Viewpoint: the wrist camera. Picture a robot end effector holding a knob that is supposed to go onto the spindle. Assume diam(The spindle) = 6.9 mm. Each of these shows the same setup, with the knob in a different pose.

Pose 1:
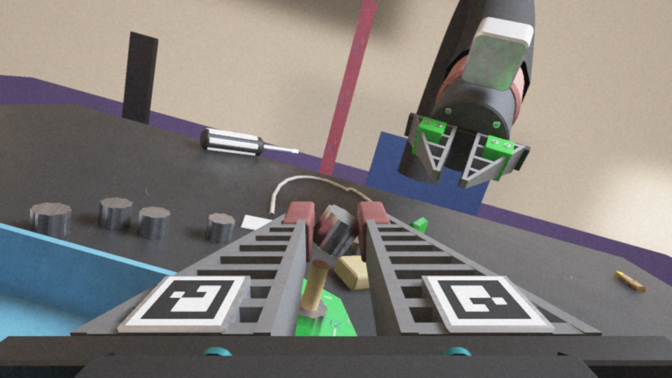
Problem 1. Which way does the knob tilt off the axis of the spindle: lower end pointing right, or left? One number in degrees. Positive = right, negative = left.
-18
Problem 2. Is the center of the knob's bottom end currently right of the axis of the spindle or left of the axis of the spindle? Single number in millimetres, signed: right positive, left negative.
0.0
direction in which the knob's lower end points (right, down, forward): [-0.55, 0.80, 0.23]
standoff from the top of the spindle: 7.6 mm

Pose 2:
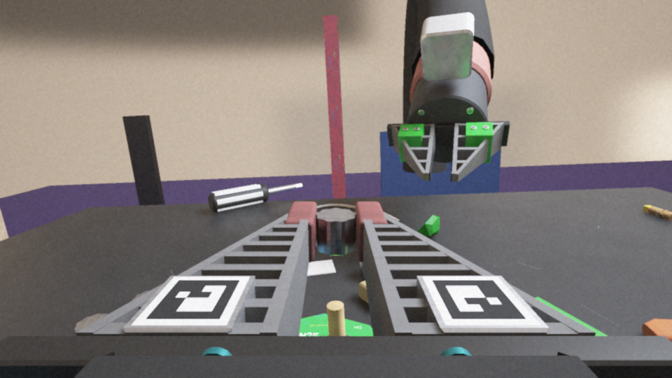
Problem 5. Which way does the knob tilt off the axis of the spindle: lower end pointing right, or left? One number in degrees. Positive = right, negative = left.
-3
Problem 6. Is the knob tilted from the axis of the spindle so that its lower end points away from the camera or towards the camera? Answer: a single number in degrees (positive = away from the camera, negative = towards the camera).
2
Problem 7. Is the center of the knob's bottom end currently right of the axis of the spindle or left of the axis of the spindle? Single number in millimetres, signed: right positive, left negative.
1.6
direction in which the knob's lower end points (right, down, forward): [0.00, 0.97, 0.26]
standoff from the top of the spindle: 26.3 mm

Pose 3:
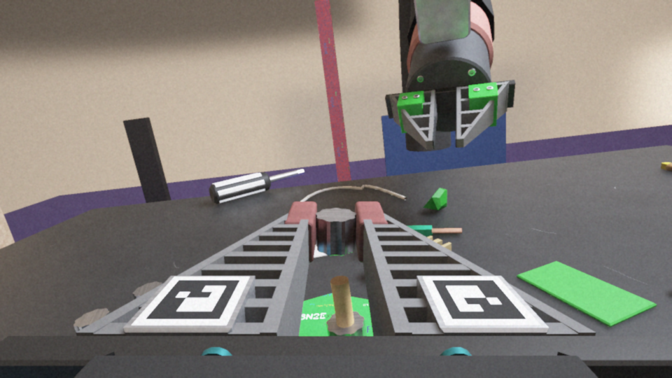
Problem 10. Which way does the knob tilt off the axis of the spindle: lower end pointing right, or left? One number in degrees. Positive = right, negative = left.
-7
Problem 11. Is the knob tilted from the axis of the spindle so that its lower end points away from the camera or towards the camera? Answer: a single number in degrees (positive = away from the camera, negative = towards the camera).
1
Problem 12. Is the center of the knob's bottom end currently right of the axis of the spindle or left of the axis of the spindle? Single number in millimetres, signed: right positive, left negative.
0.4
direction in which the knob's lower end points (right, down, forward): [0.00, 0.97, 0.26]
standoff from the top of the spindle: 11.6 mm

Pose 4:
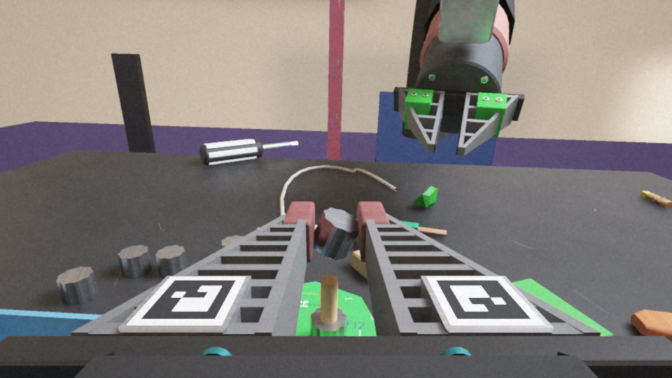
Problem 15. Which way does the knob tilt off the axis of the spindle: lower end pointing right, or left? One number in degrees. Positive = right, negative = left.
-22
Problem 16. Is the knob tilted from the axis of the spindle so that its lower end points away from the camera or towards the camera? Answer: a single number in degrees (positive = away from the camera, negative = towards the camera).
4
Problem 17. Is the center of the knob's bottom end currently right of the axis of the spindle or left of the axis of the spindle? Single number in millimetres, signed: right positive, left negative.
-0.4
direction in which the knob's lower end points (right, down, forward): [-0.39, 0.84, 0.37]
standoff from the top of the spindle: 12.8 mm

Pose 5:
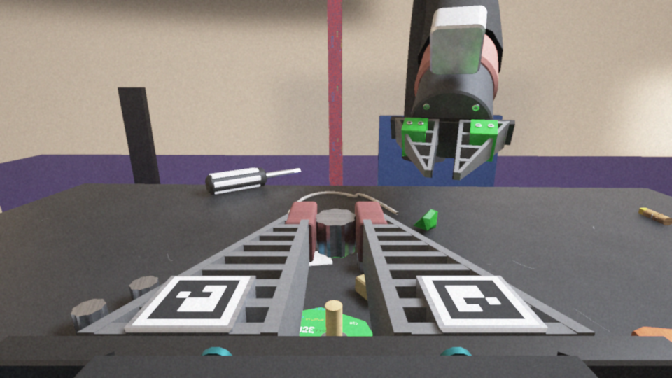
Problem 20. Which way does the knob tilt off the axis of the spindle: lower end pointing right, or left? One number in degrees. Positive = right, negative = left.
1
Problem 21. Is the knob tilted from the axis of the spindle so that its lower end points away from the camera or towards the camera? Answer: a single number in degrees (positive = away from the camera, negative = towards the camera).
3
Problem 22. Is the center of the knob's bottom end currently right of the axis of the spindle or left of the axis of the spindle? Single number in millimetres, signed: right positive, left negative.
1.2
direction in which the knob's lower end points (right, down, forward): [0.03, 0.94, 0.34]
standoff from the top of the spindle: 26.1 mm

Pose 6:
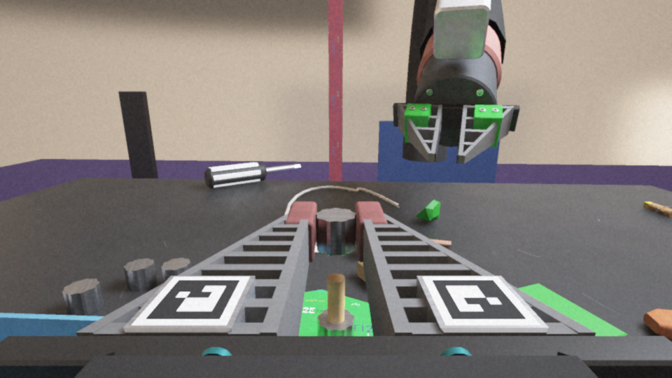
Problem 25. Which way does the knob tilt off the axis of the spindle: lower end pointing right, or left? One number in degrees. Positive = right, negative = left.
0
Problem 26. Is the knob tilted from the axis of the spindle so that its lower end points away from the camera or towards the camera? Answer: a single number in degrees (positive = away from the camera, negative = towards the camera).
0
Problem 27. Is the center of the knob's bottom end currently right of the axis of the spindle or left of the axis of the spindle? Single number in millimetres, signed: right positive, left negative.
0.0
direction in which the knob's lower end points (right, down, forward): [0.00, 0.97, 0.26]
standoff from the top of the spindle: 12.9 mm

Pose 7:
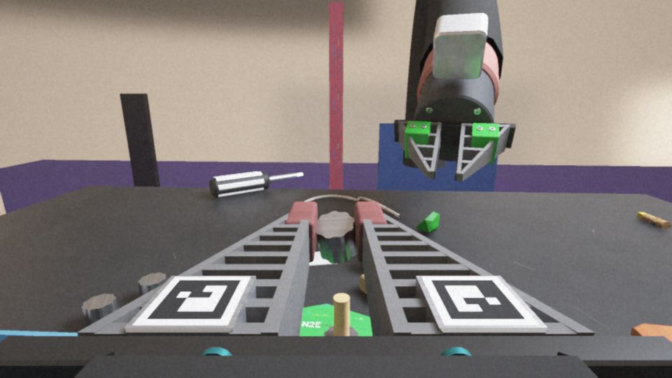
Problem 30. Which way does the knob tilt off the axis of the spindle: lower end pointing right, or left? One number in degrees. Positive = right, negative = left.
7
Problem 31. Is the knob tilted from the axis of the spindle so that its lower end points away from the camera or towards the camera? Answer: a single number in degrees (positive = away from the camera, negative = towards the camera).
20
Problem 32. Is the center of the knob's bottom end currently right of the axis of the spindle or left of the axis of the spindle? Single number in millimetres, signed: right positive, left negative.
-1.2
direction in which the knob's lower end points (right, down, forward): [0.13, 0.82, 0.56]
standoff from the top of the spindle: 23.6 mm

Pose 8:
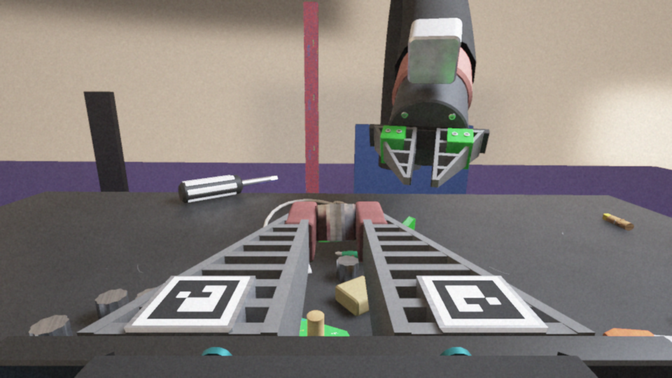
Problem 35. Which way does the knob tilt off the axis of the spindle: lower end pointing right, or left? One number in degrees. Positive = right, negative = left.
2
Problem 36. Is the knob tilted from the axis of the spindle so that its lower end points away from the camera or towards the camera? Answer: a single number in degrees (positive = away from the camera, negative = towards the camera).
-21
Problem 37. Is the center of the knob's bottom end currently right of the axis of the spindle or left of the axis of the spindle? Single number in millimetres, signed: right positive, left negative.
8.0
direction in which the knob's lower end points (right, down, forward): [0.03, 0.99, -0.10]
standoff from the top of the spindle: 32.4 mm
